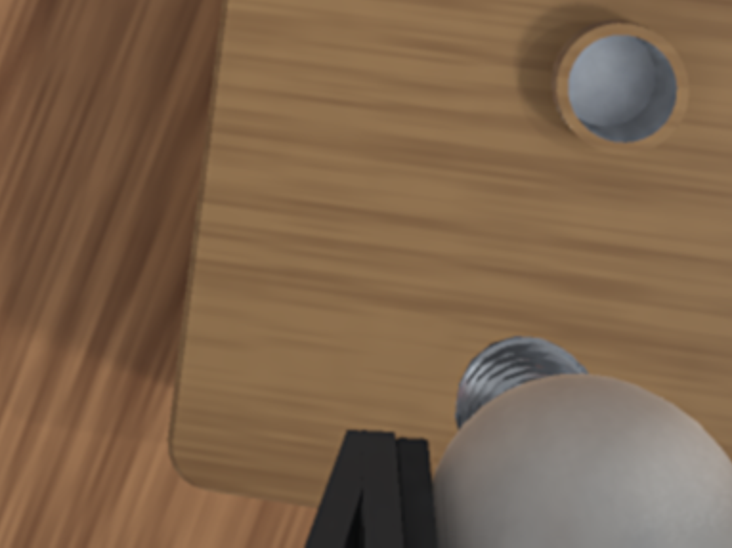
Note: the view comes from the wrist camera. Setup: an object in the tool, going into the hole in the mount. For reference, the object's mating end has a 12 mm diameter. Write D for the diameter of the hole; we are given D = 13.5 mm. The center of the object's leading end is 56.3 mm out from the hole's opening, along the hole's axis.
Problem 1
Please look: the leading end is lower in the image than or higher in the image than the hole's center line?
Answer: Lower
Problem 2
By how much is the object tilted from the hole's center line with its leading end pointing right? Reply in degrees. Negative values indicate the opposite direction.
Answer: -2
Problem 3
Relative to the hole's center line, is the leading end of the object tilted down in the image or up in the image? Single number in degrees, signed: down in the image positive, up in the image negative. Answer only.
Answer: 1
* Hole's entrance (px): (622, 88)
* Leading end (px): (525, 406)
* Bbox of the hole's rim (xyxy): [568, 34, 677, 142]
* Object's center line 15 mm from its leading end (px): (560, 485)
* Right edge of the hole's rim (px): (677, 89)
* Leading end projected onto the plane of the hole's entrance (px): (468, 232)
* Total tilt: 2°
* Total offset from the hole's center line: 27 mm
